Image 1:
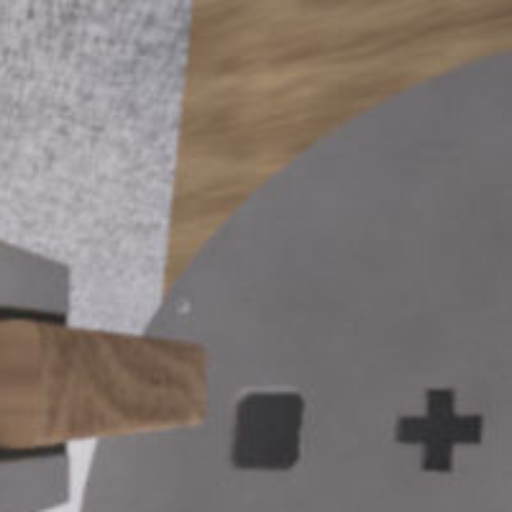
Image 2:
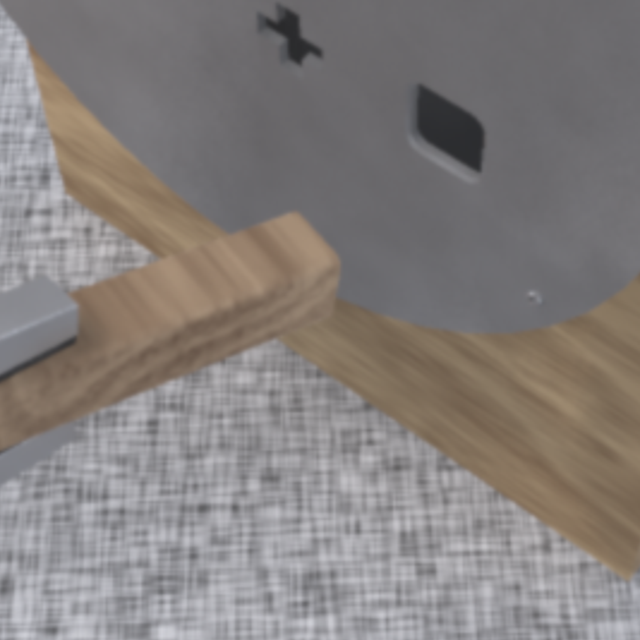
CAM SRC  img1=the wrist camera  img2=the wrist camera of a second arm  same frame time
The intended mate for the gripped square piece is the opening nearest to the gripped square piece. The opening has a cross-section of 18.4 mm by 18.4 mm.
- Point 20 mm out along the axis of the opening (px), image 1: [221, 412]
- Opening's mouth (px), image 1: [264, 428]
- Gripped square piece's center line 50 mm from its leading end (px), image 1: [55, 383]
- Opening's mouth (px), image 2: [444, 134]
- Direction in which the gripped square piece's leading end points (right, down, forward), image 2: [0.79, -0.35, 0.50]
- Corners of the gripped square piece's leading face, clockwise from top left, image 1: [129, 343], [205, 342], [205, 425], [129, 424]
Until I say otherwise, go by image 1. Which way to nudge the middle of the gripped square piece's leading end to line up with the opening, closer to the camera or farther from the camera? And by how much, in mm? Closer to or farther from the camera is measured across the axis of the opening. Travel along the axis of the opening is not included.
Closer, 1 mm
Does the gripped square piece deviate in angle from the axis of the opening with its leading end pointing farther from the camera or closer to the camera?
Farther
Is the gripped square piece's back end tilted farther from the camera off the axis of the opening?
No
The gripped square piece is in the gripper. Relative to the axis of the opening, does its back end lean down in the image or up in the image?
Down
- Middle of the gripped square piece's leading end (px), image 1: [166, 383]
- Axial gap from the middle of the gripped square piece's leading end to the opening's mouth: 42 mm
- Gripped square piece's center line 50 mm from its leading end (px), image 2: [79, 353]
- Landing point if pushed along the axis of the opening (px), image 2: [444, 140]
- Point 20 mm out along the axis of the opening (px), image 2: [382, 191]
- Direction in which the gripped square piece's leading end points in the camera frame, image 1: [0.36, 0.00, 0.93]
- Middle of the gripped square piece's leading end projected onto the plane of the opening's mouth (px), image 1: [265, 420]
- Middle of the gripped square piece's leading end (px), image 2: [311, 264]
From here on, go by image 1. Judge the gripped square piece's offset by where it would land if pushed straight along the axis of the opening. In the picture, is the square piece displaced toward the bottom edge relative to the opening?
No
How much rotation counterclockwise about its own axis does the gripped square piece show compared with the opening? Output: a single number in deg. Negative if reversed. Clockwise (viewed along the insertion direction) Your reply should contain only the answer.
0
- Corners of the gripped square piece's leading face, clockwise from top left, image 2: [292, 206], [342, 260], [330, 322], [283, 268]
